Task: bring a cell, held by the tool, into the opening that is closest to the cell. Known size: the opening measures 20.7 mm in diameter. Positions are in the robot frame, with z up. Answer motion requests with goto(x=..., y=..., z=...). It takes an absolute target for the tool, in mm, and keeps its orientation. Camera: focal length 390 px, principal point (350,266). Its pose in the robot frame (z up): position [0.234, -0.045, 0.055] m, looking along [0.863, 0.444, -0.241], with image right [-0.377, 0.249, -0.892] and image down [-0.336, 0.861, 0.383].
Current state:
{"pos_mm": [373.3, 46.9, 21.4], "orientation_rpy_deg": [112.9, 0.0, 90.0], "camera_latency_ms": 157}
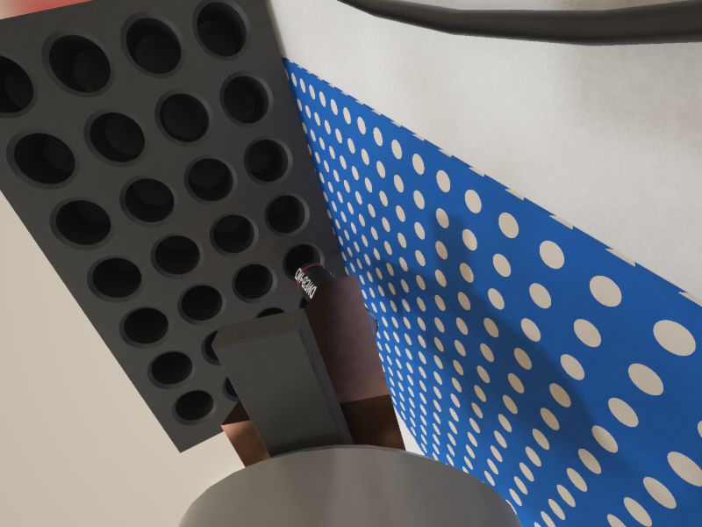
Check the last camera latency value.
157 ms
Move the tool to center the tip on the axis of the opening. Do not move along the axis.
goto(x=373.3, y=42.5, z=20.5)
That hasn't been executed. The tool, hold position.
goto(x=373.3, y=46.9, z=21.4)
